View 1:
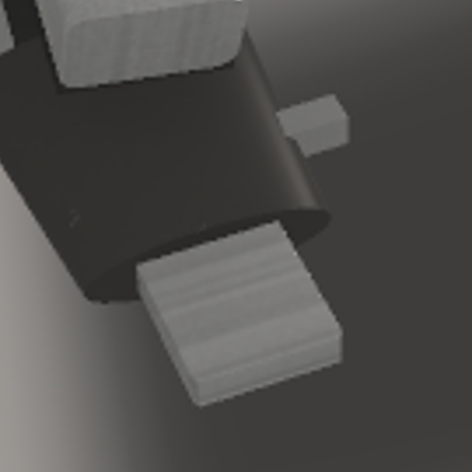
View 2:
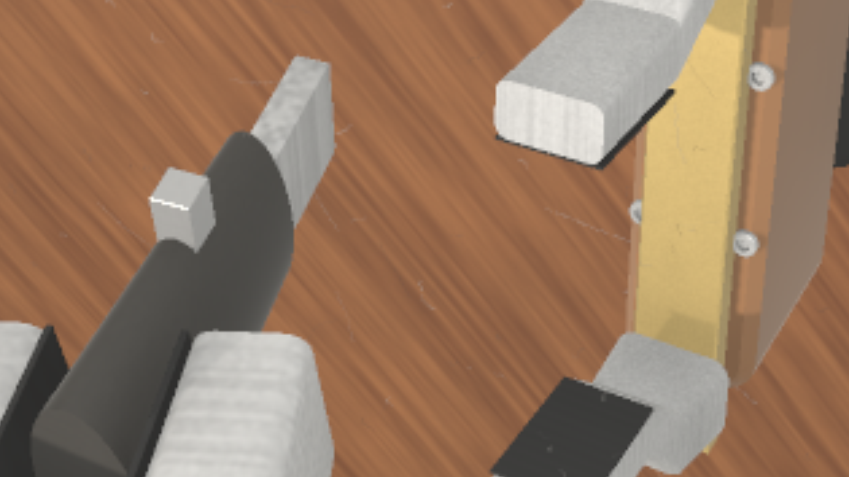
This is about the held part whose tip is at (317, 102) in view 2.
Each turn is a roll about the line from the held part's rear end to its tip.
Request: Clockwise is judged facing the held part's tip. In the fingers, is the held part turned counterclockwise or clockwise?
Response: Counterclockwise
